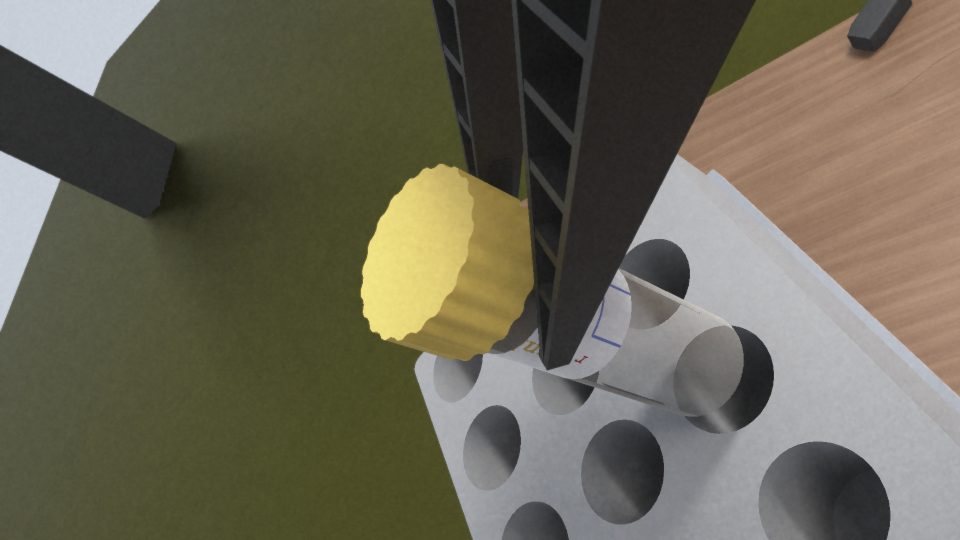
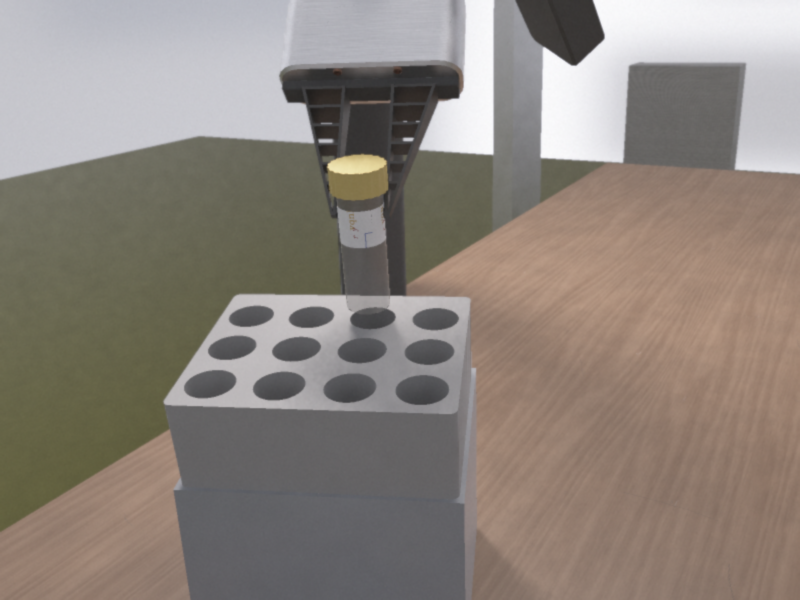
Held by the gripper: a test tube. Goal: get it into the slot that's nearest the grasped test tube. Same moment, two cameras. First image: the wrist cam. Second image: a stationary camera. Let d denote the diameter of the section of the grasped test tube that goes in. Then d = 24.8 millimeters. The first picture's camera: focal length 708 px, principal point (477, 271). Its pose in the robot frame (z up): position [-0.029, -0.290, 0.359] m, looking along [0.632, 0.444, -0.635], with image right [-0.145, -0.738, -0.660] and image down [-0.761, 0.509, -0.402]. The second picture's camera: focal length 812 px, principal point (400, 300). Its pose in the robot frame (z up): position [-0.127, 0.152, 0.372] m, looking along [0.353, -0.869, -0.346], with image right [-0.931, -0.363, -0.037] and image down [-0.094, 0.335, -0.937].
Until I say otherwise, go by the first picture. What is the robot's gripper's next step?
Shift the test tube 0.7 mm toward the bottom of the picture and 1.7 mm nearer to the camera. Then push it straight in.
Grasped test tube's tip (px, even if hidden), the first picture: (697, 364)
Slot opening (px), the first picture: (720, 378)
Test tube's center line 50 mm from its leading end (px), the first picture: (552, 306)
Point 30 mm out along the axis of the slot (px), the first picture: (646, 346)
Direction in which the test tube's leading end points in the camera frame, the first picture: [0.75, 0.30, 0.59]
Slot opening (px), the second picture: (372, 317)
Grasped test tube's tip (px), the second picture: (368, 305)
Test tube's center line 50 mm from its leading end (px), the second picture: (361, 224)
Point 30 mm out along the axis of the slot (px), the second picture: (369, 270)
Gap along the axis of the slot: 8.4 mm
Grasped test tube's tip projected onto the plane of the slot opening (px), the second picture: (369, 318)
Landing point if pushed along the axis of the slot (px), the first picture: (716, 373)
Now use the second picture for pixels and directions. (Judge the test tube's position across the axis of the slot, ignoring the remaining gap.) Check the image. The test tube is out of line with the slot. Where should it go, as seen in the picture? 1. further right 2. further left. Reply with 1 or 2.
1
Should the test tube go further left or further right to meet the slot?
right
